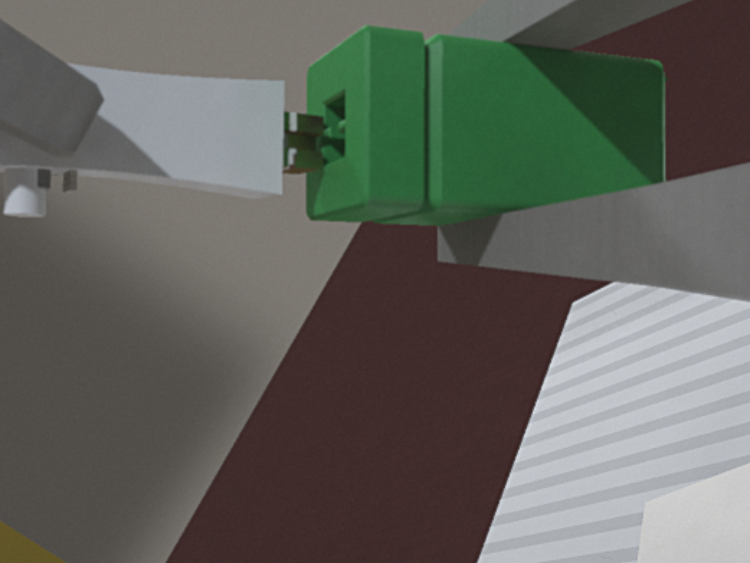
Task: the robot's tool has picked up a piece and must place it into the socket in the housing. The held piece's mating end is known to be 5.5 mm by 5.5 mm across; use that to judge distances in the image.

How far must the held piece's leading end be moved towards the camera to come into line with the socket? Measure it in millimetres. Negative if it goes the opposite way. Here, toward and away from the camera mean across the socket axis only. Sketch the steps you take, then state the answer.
Tip at (311, 146), socket at (332, 129)
Gap along the axis ≈ 0.5 mm
Pushed straight in, it lands at (316, 146)
Its miss has a component of 14.9 px away from the camera
Scale that way ≈ 3.25 px/mm
Offset = 14.9 / 3.25 = 4.6 mm
Answer: 4.6

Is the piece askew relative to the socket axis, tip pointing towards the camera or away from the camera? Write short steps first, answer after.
If it were straight, the piece would be seen about 71° from end-on
It's seen about 63° from end-on
Its tail end leans 71 - 63 = 8° towards the camera, so its tip points away from the camera
Answer: Away

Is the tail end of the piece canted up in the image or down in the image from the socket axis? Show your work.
Tip at (311, 146)
20 mm back along its center line: (125, 127)
If it were straight, that would be at (119, 132)
The difference has a component of 6.3 px up in the image
At about 10.44 px/mm, that's 6.3 / 10.44 = 0.6 mm
Its tail end leans asin(0.6 / 20) = 2° that way, so its tip points down in the image
Answer: Up

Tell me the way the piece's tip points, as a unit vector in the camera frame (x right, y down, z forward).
[0.88, 0.02, 0.48]

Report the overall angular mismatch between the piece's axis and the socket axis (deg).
8
